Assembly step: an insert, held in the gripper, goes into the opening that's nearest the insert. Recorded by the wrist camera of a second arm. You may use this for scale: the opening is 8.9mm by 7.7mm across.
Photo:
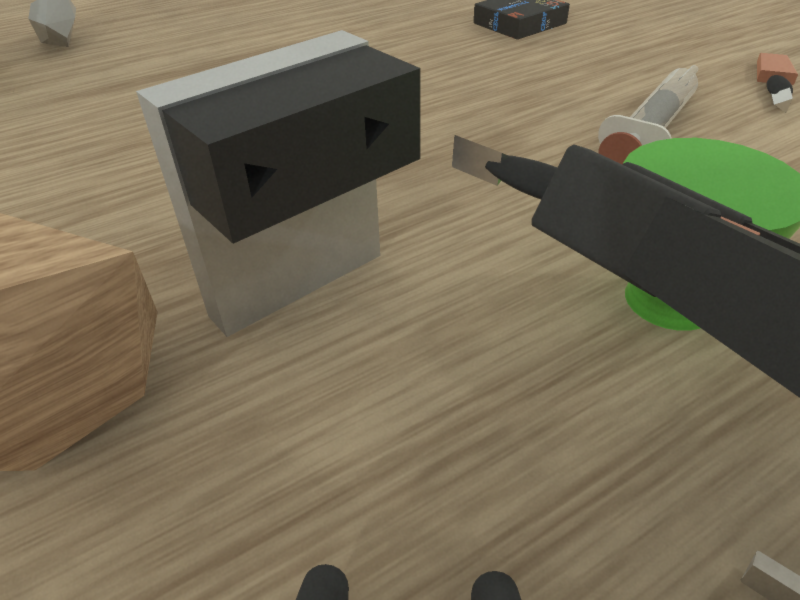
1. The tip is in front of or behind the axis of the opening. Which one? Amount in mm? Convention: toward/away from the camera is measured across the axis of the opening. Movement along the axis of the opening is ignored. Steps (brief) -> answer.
Tip at [458, 147], opening at [373, 130]
Gap along the axis ≈ 27.3 mm
Pushed straight in, it lands at [380, 107]
Its miss has a component of 3.7 px toward the viewer
Scale that way ≈ 2.96 px/mm
Offset = 3.7 / 2.96 = 1.2 mm
So: 1.2 mm in front
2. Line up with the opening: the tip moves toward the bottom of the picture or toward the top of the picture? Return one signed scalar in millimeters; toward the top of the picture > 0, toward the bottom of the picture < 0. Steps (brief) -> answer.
Tip at [458, 147], opening at [373, 130]
Gap along the axis ≈ 27.3 mm
Pushed straight in, it lands at [380, 107]
Its miss has a component of 22.9 px toward the top of the picture
Scale that way ≈ 4.19 px/mm
Offset = 22.9 / 4.19 = 5.5 mm
So: -5.5
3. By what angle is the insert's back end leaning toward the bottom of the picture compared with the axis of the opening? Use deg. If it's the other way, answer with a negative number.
-5
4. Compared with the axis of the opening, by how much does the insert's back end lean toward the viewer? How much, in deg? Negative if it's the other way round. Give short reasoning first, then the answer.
If it were straight, the insert would be seen about 52° from end-on
It's seen about 58° from end-on
Its back end leans 58 - 52 = 6° away from the viewer, so its tip points toward the viewer
So: -6
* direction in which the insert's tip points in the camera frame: [-0.74, -0.44, 0.51]
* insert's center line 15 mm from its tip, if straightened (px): [510, 174]
